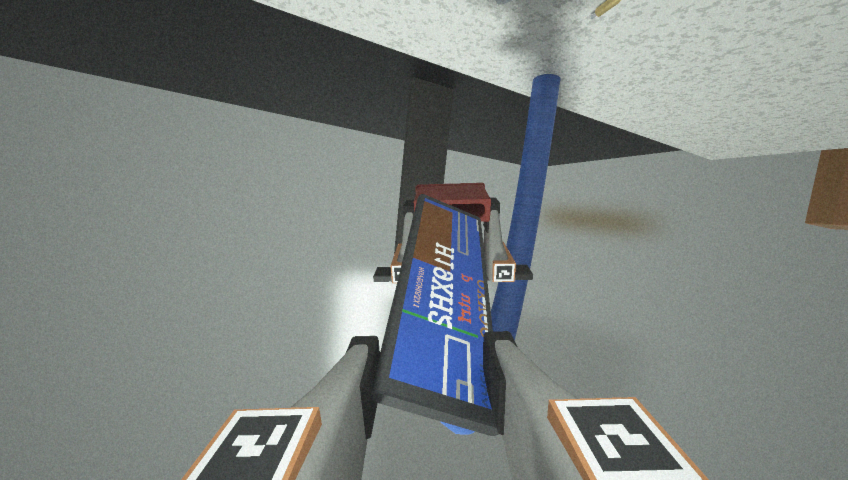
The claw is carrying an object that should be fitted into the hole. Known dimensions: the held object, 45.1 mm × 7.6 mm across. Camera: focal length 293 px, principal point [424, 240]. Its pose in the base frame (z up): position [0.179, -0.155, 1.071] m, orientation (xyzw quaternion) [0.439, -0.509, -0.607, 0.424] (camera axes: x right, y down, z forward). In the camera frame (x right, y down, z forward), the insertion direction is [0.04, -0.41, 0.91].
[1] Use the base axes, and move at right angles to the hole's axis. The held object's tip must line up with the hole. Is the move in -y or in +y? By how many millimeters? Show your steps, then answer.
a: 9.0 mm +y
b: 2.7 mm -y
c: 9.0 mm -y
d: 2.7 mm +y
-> Move right ≈ 1.7 mm, along [-0.16, -0.96, -0.23]
Move away from the camera ≈ 6.5 mm, along [-0.37, -0.16, 0.92]
y: 1.7 × -0.96 + 6.5 × -0.16 = -2.7 mm
Final answer: b
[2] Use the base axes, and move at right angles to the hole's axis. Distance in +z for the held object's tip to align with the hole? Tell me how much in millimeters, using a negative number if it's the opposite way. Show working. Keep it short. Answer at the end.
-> Move right ≈ 1.7 mm, along [-0.16, -0.96, -0.23]
Move away from the camera ≈ 6.5 mm, along [-0.37, -0.16, 0.92]
z: 1.7 × -0.23 + 6.5 × 0.92 = 5.6 mm
Final answer: 5.6
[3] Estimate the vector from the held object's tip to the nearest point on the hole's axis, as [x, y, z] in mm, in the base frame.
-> [-2.7, -2.7, 5.6]
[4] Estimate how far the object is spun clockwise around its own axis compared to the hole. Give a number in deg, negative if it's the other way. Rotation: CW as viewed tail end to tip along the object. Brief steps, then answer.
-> Across its tip, its midline runs from [419, 197] to [478, 222]
Matched to the hole, that would run from [416, 209] to [482, 209]
So it's rolled about 26° clockwise
Final answer: 26
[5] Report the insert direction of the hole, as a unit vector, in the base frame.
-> [-0.92, 0.23, -0.33]
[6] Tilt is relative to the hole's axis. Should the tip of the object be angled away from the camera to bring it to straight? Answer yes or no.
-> yes
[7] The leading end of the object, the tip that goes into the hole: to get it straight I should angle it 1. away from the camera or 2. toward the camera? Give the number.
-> 1
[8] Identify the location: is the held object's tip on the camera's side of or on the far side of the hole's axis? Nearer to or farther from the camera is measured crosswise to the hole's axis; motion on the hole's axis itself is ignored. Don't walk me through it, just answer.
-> Camera's side
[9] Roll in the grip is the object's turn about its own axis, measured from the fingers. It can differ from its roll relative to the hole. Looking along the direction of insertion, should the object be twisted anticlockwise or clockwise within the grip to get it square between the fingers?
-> anticlockwise
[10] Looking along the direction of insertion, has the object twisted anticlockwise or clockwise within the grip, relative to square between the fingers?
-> clockwise
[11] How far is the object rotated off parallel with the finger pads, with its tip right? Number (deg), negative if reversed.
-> 6
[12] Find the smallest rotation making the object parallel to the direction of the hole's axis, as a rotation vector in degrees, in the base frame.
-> [4, 11, -2]
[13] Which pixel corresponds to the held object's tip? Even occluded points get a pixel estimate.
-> [449, 209]
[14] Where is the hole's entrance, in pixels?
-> [452, 211]
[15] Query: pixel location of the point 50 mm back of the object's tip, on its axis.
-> [446, 257]
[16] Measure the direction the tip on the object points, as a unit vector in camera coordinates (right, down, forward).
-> [0.10, -0.59, 0.80]
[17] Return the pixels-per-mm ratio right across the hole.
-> 1.4
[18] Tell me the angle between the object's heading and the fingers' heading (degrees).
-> 22°
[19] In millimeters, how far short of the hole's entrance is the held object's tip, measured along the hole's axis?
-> 15.6 mm
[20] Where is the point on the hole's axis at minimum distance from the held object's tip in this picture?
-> [453, 218]
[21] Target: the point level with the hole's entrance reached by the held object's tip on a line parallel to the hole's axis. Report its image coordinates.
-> [448, 202]
